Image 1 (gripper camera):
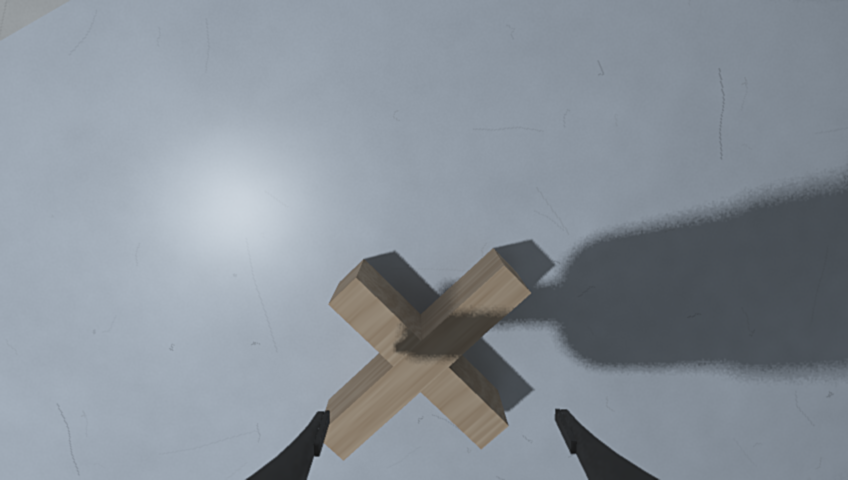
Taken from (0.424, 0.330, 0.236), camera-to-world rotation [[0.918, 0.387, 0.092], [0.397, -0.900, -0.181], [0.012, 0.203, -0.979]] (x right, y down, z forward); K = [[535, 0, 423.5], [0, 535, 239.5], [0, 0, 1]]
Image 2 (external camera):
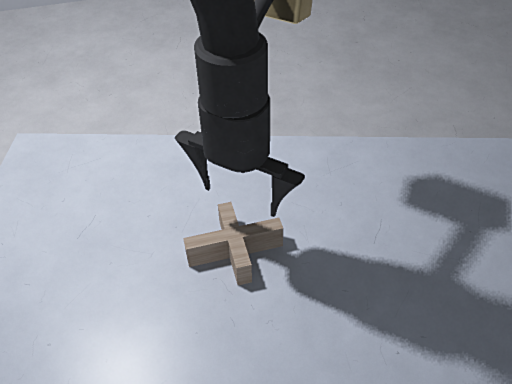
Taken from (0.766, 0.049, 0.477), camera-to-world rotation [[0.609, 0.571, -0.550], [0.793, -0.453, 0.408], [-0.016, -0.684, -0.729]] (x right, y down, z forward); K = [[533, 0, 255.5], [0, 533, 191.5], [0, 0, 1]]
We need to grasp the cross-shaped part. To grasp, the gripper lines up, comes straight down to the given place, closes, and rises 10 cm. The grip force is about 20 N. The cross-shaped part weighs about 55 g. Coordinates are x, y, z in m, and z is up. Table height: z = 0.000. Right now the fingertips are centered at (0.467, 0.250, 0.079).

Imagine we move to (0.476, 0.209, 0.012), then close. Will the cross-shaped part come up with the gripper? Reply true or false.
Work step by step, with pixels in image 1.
Open fingertips: (339, 422) and (496, 421)
Their height above the table: 0.012 m
Way in: a finger hits the cross-shaped part at (332, 450).
Answer: false

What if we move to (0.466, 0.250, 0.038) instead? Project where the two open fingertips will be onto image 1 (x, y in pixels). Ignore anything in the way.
(344, 360) and (526, 359)

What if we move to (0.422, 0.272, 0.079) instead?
(220, 305) and (456, 303)

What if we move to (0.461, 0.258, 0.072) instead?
(327, 378) and (544, 376)

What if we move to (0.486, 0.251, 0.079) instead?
(388, 434) and (610, 433)
